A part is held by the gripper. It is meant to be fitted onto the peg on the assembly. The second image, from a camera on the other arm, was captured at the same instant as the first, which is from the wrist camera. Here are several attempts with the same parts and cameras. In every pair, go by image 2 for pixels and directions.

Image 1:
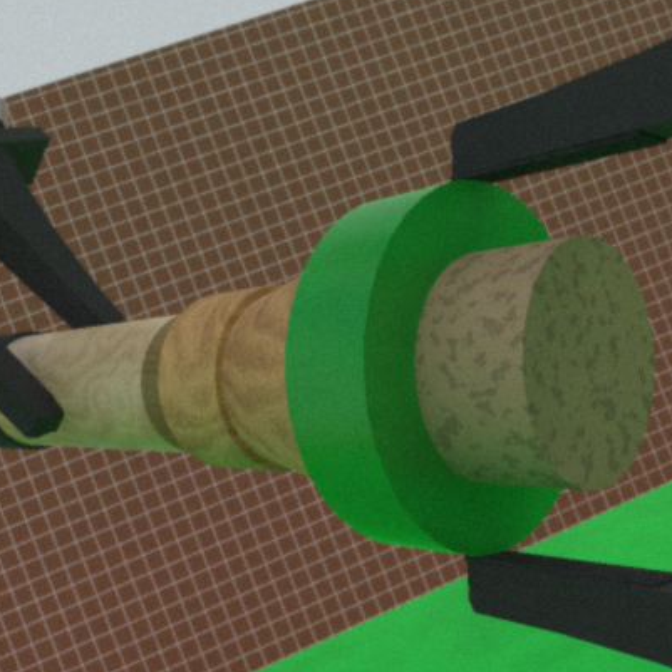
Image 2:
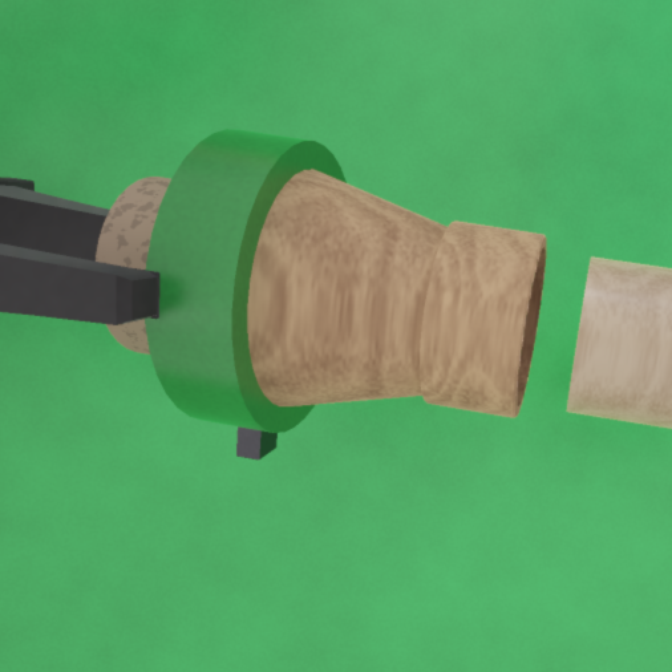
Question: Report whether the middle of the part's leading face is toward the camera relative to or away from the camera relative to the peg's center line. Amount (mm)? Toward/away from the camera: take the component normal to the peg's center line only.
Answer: toward, 0.1 mm
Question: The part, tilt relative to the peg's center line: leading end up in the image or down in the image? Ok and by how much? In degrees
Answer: down, 0.5°

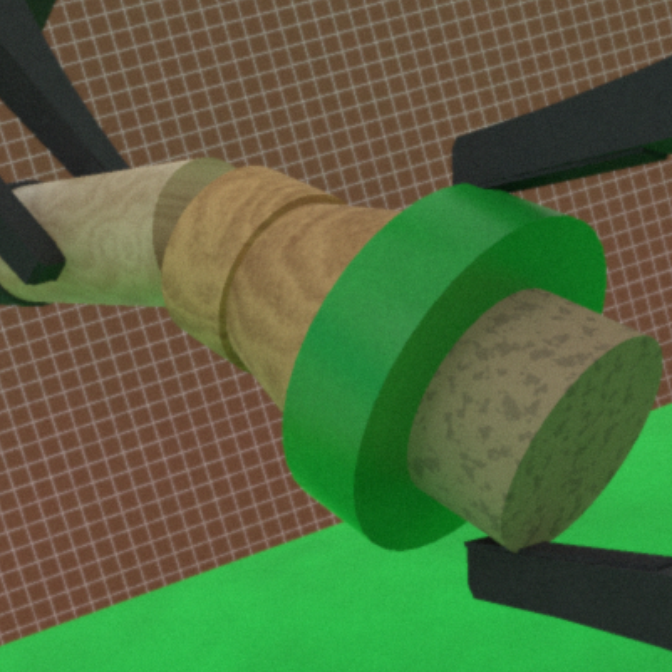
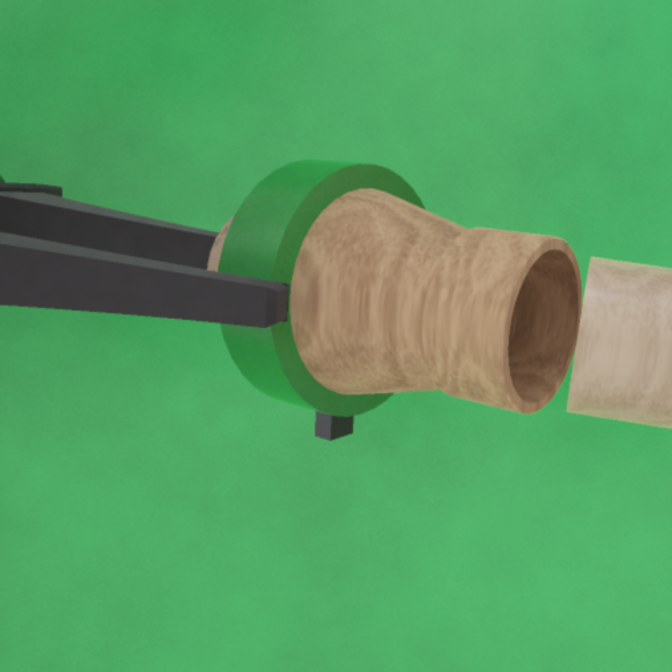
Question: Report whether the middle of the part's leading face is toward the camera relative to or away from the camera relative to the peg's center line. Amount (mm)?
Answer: away, 3.4 mm
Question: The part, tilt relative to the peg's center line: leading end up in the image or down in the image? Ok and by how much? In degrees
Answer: down, 1.6°

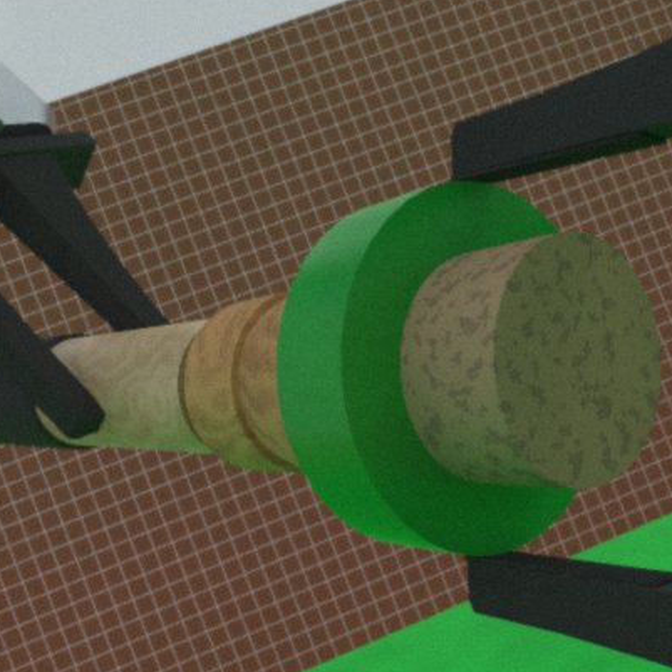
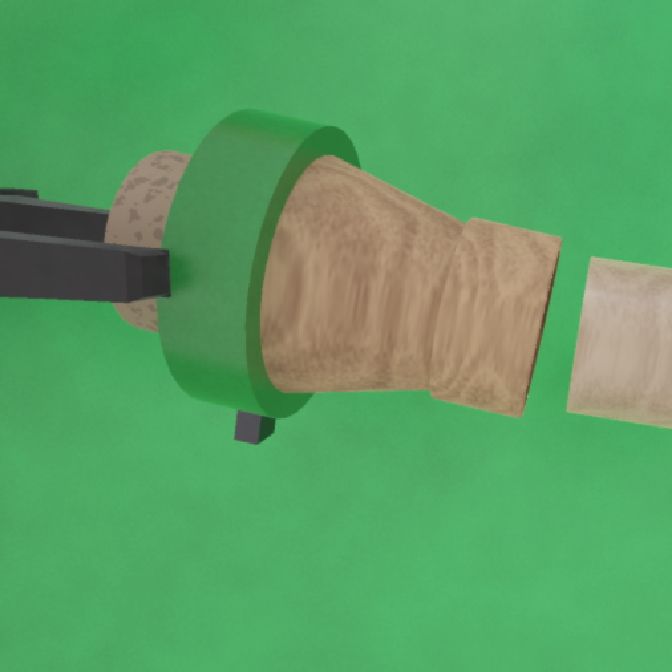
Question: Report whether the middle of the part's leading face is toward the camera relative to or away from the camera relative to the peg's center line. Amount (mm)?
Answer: away, 0.1 mm
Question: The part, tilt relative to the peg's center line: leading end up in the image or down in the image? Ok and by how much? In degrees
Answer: down, 4.2°

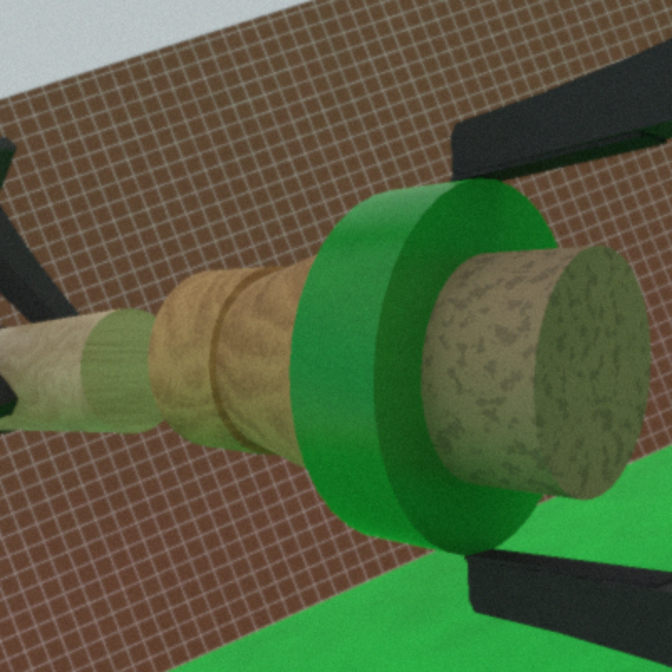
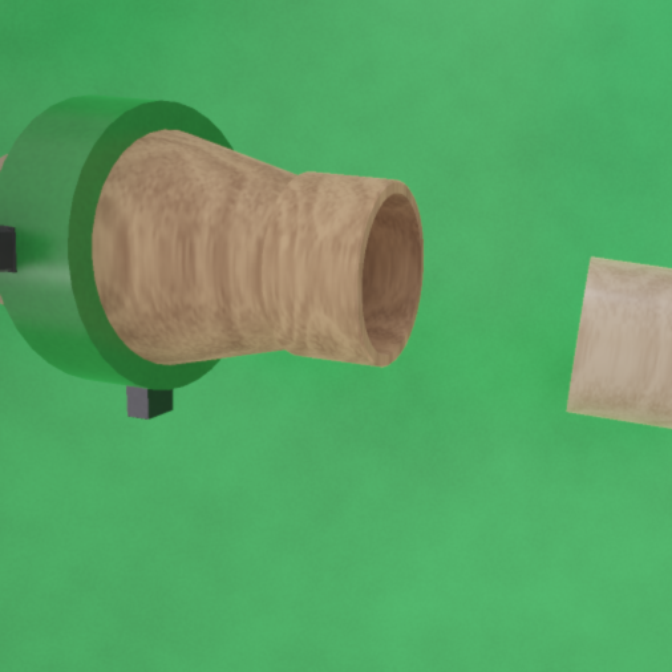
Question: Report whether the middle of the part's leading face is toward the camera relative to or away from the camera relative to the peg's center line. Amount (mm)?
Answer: toward, 1.6 mm
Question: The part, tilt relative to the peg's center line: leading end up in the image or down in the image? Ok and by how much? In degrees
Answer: up, 1.8°
